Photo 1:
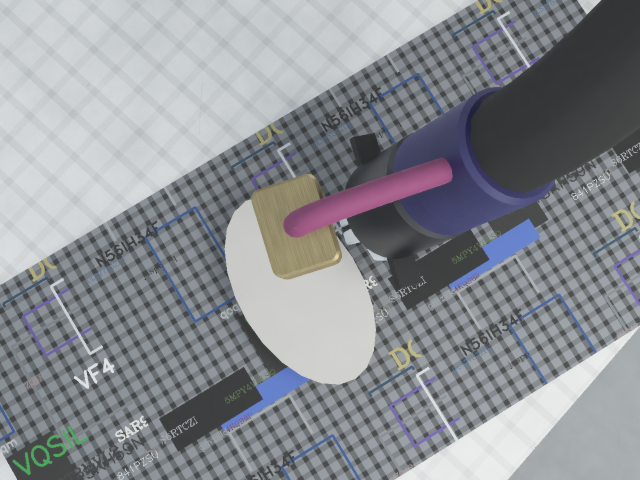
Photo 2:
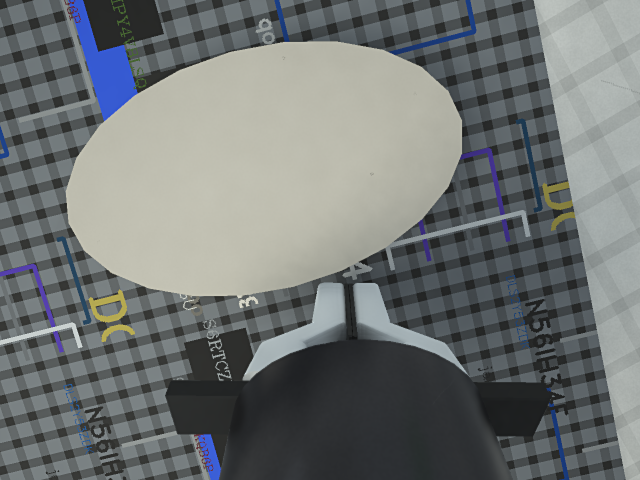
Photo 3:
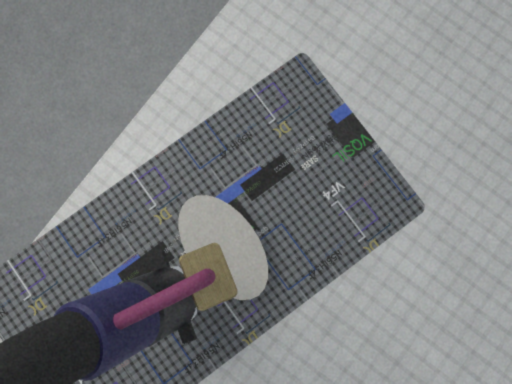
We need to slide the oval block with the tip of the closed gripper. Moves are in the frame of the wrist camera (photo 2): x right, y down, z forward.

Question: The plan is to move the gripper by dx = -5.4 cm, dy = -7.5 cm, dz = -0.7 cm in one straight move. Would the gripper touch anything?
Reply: Yes.
